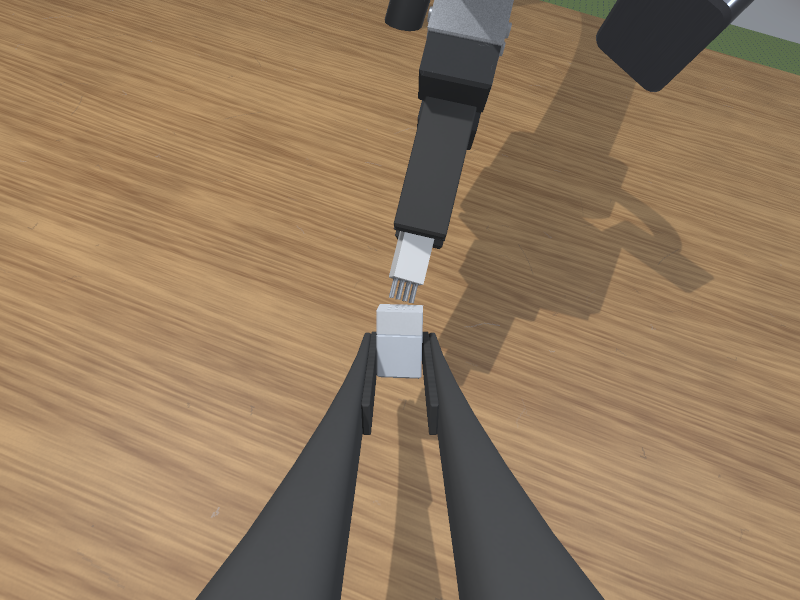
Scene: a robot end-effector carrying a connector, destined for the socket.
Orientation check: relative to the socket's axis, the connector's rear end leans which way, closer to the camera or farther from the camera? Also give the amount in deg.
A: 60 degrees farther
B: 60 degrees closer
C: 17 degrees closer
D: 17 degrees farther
D
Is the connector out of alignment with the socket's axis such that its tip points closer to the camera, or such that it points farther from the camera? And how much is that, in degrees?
closer, 17 degrees
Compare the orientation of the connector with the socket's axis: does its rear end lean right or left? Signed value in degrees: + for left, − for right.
-13
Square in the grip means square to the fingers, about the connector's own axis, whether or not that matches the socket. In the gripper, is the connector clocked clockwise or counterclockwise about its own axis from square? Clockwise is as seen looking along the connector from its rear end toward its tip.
counterclockwise
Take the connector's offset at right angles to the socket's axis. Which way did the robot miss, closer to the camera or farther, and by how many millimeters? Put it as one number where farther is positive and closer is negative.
+2.6 mm
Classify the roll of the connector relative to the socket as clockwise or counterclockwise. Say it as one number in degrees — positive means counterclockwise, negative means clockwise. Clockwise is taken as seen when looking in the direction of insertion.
21
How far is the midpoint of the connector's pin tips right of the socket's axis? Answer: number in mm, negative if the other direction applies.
0.2
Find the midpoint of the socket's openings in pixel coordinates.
[400, 308]
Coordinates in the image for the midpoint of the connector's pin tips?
[401, 300]
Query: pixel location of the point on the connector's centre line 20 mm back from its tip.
[414, 245]
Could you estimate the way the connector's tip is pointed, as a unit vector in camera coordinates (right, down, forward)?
[-0.24, 0.97, -0.07]
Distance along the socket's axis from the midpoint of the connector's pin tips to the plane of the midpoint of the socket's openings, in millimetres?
2.2 mm
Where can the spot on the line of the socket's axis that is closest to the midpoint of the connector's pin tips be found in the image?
[400, 302]
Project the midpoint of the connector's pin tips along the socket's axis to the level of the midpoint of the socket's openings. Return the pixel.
[401, 306]
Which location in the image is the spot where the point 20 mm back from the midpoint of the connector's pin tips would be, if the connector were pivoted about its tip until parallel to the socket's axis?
[401, 243]
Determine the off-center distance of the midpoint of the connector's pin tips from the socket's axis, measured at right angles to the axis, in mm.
2.7 mm
